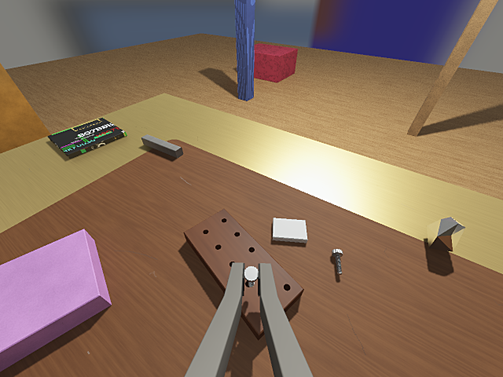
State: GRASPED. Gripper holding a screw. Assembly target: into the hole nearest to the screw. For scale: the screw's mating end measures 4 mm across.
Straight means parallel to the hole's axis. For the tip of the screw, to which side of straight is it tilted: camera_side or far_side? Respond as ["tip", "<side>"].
["tip", "far_side"]
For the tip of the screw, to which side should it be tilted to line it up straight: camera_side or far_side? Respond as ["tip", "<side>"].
["tip", "camera_side"]
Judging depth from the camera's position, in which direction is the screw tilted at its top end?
Toward the camera's position
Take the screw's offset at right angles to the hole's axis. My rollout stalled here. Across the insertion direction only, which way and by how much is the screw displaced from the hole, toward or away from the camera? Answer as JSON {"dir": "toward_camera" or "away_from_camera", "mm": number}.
{"dir": "toward_camera", "mm": 5}
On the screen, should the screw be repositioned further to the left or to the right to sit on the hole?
It should be repositioned further to the left.
